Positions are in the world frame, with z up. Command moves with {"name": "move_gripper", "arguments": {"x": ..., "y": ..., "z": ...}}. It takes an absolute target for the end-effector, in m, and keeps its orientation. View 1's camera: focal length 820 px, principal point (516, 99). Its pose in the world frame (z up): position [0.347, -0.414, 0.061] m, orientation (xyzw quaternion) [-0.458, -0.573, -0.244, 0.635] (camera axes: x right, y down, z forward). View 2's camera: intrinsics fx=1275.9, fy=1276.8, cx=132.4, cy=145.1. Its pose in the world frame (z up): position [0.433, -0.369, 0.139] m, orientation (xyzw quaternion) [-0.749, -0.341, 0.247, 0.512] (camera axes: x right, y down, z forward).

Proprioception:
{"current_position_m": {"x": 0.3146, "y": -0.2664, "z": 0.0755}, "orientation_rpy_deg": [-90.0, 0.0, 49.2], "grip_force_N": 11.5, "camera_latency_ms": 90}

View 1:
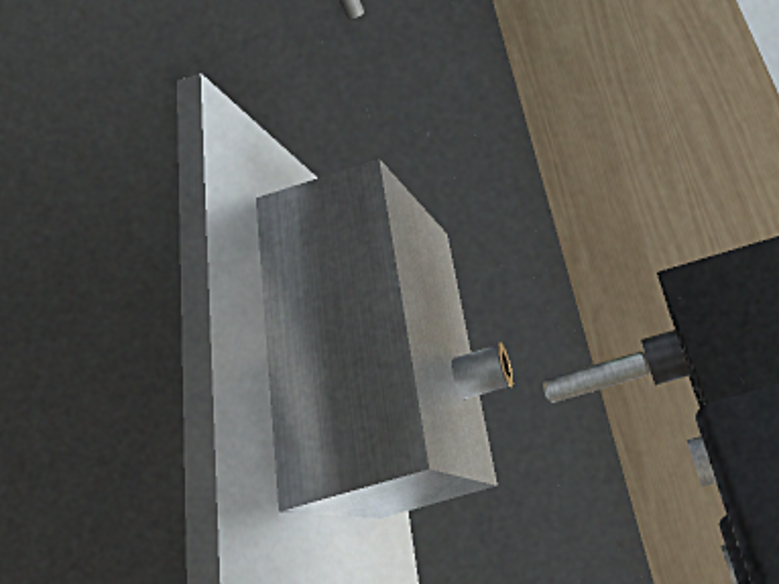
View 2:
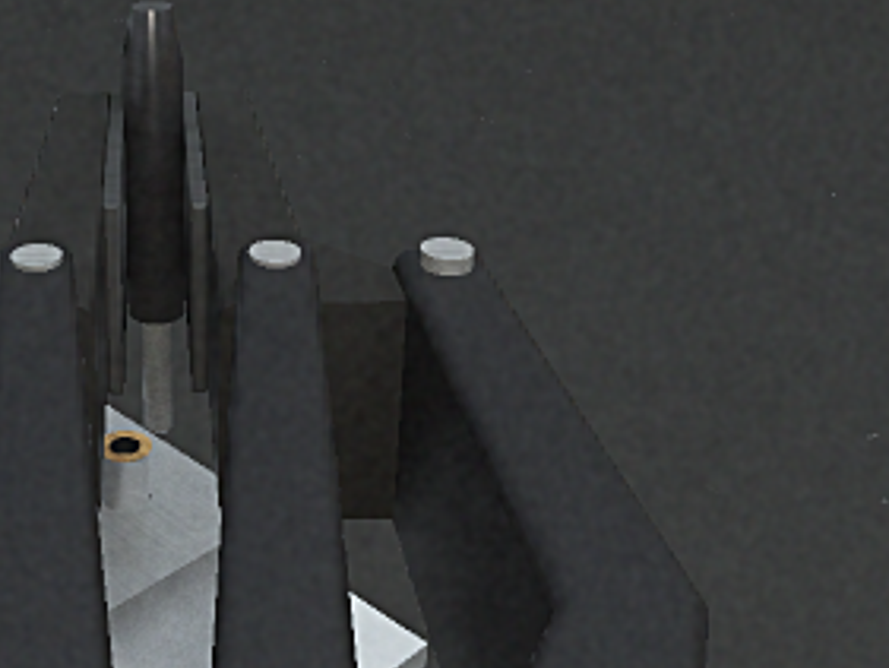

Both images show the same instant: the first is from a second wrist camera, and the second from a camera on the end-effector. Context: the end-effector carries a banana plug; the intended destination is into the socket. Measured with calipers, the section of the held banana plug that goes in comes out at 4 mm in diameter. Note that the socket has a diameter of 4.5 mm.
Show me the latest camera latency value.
90 ms
